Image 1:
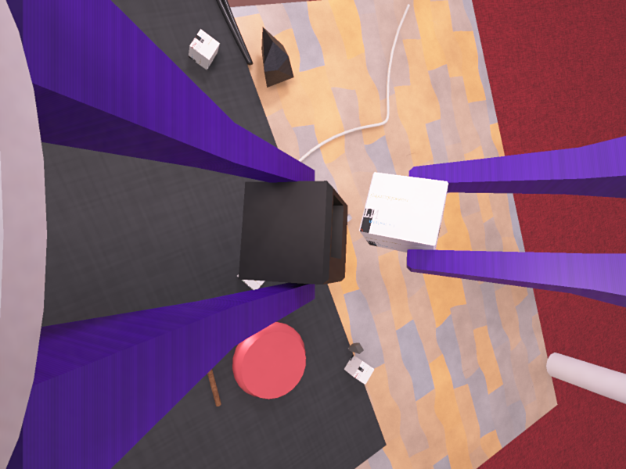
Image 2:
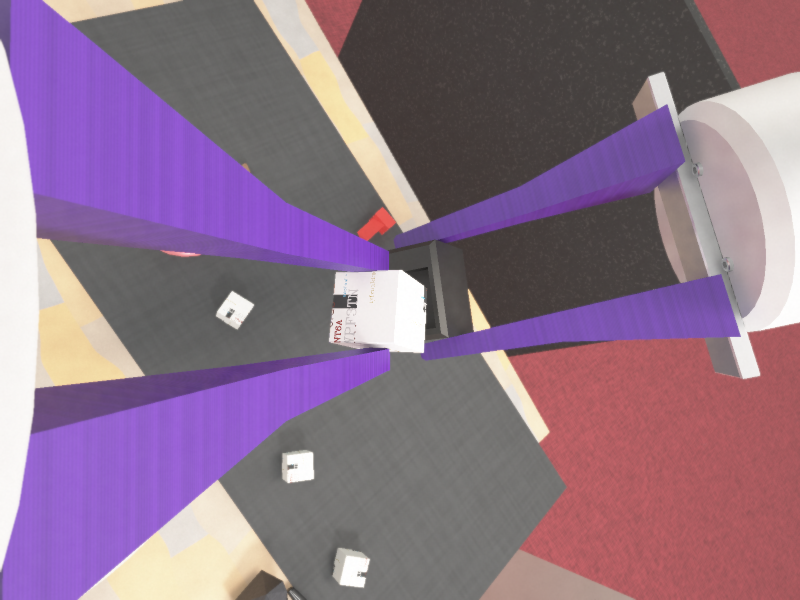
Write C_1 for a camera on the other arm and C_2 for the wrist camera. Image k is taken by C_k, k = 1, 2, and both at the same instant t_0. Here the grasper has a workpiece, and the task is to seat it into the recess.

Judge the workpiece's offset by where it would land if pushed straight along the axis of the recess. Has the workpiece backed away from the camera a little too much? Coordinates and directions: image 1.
No
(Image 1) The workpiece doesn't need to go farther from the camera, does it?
Yes, it does.
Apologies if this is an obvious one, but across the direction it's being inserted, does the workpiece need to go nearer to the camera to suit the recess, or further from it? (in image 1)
further
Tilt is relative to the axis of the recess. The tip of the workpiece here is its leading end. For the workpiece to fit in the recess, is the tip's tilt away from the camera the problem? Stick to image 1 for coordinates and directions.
Yes
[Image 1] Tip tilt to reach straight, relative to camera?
7° toward the camera.
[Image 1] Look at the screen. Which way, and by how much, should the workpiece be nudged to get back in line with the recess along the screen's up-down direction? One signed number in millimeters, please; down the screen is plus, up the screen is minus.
+7 mm
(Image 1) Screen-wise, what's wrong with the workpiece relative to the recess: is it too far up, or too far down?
It's too far up on the screen.
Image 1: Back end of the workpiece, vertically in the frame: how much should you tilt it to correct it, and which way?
9°, up
